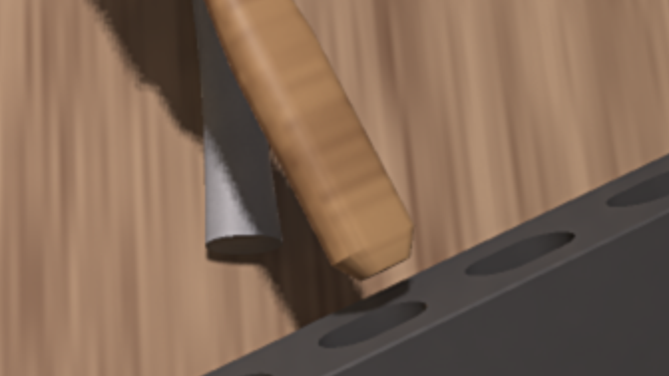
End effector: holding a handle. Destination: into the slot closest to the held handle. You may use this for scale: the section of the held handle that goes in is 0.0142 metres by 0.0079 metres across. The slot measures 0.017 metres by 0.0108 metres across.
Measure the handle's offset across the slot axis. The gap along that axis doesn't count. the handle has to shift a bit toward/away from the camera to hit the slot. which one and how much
toward, 5 mm
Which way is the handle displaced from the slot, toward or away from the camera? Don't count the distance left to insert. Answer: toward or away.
away
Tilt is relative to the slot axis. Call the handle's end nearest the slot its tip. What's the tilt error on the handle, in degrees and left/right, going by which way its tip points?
11° right
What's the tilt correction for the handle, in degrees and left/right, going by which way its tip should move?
11° left
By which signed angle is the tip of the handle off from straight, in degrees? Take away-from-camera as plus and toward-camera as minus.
-18°
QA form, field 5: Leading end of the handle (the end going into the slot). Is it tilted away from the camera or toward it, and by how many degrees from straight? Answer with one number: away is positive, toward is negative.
-18°
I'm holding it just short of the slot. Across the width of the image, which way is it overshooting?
To the right.
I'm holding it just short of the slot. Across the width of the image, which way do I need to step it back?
To the left.
